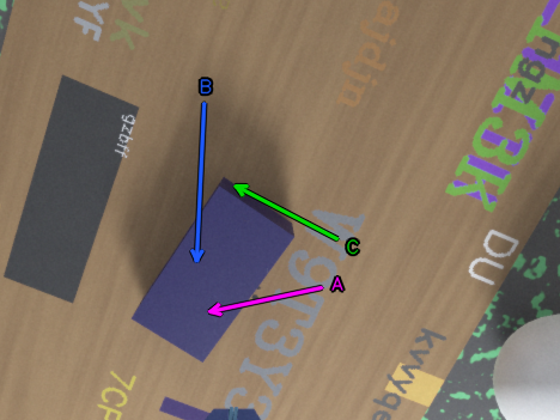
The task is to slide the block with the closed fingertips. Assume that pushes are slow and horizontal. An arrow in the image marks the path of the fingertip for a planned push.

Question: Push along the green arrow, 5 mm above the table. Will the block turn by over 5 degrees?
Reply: Yes
